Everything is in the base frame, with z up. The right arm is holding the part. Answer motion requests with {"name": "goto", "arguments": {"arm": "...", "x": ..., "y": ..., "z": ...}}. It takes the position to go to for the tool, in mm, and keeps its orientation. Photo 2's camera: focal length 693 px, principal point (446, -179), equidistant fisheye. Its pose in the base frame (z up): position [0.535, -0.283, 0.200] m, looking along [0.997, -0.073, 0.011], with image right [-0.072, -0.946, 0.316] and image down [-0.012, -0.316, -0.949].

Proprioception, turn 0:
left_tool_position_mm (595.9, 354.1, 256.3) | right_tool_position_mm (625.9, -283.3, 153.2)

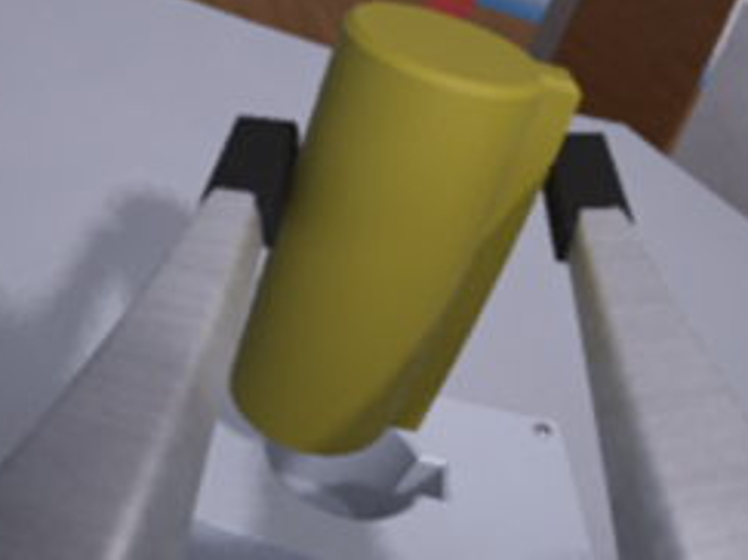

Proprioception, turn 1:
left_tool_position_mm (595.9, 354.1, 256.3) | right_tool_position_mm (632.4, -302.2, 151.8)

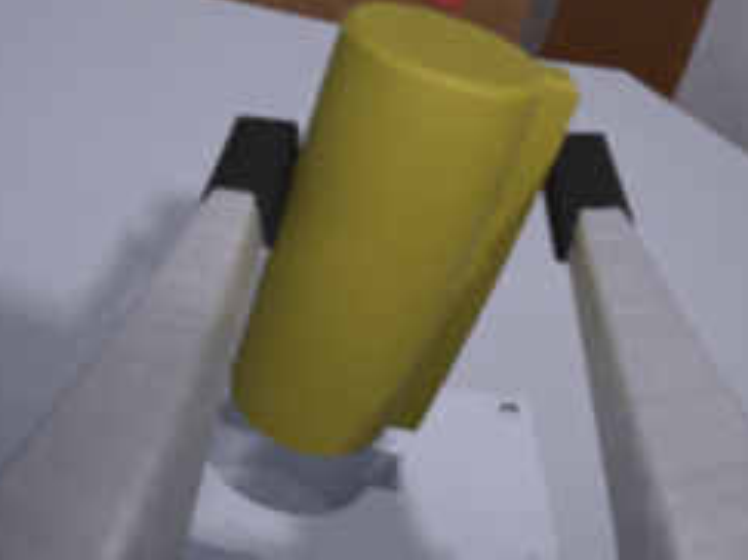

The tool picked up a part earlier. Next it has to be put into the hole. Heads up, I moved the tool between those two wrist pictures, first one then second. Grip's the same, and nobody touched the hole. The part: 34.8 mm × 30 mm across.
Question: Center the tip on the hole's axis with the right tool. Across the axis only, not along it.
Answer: {"name": "goto", "arguments": {"arm": "right", "x": 631.2, "y": -302.2, "z": 151.8}}
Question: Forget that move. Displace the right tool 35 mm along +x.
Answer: {"name": "goto", "arguments": {"arm": "right", "x": 667.4, "y": -302.2, "z": 151.8}}
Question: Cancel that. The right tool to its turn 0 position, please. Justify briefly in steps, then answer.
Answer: Now at (632.4, -302.2, 151.8)
Move by (-6.5, 18.9, 1.4)
x: 632.4 - 6.5 = 625.9
y: -302.2 + 18.9 = -283.3
z: 151.8 + 1.4 = 153.2
Answer: {"name": "goto", "arguments": {"arm": "right", "x": 625.9, "y": -283.3, "z": 153.2}}
